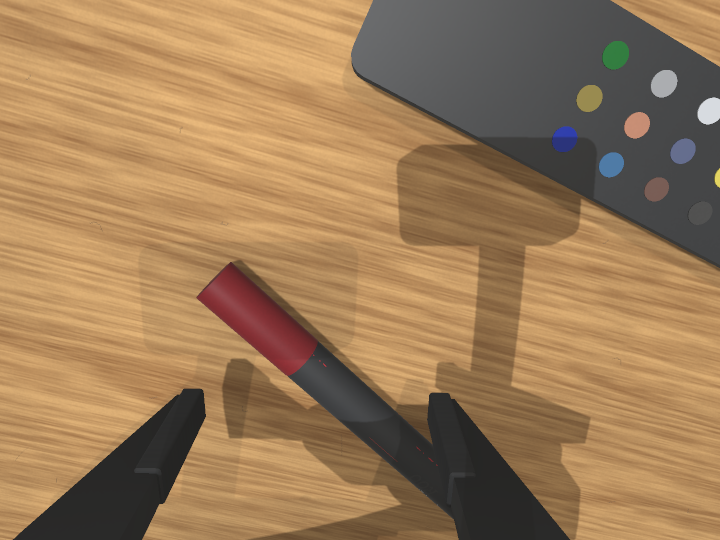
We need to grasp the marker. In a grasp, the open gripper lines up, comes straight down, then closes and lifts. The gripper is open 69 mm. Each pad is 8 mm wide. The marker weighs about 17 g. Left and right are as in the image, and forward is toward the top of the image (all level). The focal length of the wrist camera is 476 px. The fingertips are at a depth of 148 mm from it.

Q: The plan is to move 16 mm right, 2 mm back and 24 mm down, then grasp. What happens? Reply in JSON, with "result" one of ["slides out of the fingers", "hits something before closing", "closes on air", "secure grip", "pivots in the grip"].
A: {"result": "secure grip"}

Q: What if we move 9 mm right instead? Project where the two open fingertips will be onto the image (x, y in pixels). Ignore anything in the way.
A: [234, 402] and [457, 406]

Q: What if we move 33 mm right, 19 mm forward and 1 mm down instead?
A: [310, 345] and [539, 350]

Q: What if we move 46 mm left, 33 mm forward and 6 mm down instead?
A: [45, 297] and [277, 301]

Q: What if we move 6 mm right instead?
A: [223, 402] and [446, 406]
